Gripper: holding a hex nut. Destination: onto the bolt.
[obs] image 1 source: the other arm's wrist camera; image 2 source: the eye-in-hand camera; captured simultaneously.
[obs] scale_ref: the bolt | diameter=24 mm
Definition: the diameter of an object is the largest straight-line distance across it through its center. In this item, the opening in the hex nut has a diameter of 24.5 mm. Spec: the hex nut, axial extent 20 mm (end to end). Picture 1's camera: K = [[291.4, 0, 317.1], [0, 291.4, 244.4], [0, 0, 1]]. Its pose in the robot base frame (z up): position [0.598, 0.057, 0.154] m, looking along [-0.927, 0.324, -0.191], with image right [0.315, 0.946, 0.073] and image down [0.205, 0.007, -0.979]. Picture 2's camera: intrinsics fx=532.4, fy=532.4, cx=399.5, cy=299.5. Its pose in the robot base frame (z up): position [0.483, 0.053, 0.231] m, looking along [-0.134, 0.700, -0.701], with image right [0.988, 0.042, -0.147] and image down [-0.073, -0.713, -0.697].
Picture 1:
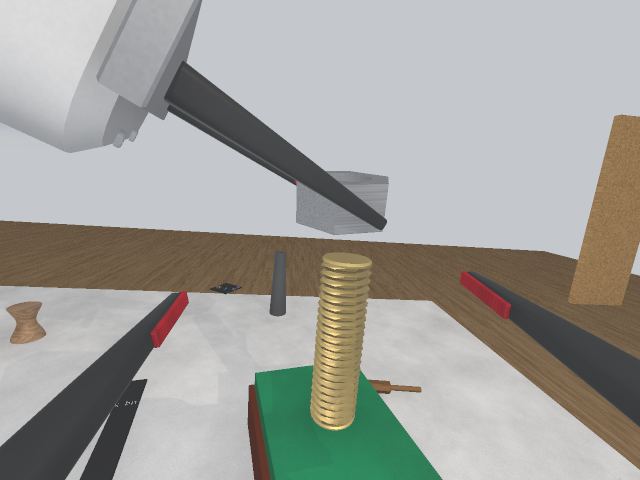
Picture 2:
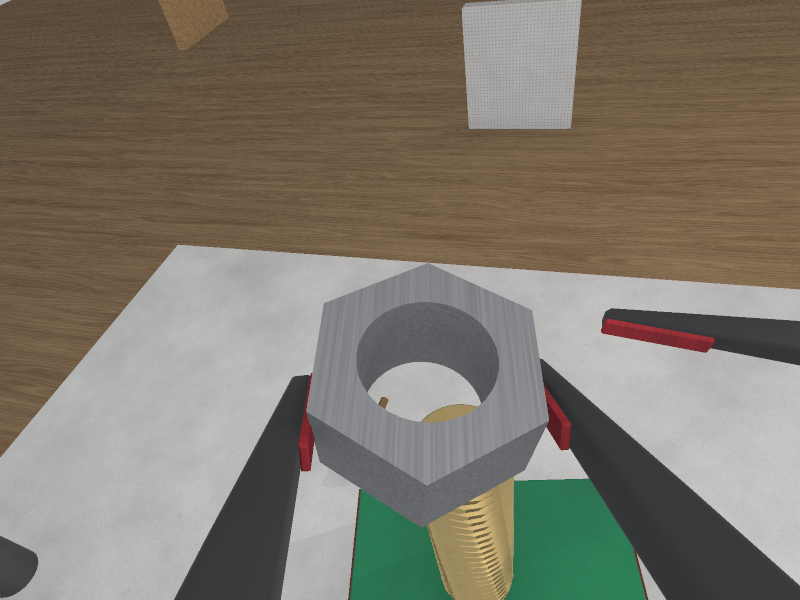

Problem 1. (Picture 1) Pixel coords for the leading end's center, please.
(341, 220)

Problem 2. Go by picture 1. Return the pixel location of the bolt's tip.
(347, 257)

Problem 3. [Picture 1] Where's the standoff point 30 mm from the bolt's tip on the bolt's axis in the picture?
(353, 192)

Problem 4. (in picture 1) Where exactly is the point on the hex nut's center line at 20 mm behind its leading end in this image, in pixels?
(344, 177)

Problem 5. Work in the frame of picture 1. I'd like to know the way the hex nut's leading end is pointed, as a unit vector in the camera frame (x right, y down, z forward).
[-0.04, 0.93, 0.36]

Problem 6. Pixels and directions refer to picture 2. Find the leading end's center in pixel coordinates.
(422, 413)

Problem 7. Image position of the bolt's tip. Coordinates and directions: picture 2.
(459, 446)

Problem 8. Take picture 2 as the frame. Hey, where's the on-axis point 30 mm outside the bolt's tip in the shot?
(448, 363)

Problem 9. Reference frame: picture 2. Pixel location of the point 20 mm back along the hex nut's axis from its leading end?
(427, 358)

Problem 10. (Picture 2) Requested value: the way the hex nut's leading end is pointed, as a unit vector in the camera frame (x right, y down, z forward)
[-0.01, 0.64, 0.77]

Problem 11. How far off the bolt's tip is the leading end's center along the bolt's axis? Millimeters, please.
16.6 mm

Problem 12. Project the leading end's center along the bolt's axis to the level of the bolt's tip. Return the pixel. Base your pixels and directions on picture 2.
(431, 454)

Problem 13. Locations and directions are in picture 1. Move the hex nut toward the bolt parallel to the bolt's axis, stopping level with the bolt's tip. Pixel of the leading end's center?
(338, 254)

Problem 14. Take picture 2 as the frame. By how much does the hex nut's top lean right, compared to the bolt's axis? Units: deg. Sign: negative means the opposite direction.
8

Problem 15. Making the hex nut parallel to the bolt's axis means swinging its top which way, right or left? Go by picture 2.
Left

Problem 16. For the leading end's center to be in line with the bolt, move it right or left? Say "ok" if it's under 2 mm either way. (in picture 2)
Right

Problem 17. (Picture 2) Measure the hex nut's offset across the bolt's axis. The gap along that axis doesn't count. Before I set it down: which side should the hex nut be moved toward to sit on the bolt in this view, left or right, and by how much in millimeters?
Right, 6.6 millimeters

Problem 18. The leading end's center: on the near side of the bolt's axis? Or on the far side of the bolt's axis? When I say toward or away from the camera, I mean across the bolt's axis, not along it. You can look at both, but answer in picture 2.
Near side

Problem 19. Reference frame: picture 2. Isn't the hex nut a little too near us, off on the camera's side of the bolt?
Yes

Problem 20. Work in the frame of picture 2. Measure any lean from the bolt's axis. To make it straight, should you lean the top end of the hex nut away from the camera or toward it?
away

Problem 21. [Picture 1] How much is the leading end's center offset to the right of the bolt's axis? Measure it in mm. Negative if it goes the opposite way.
-4.2

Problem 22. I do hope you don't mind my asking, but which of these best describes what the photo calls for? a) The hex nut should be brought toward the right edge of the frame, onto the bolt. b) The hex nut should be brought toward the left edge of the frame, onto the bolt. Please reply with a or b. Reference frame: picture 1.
a

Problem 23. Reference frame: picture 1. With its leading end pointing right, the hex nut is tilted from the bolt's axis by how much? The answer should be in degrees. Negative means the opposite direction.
1
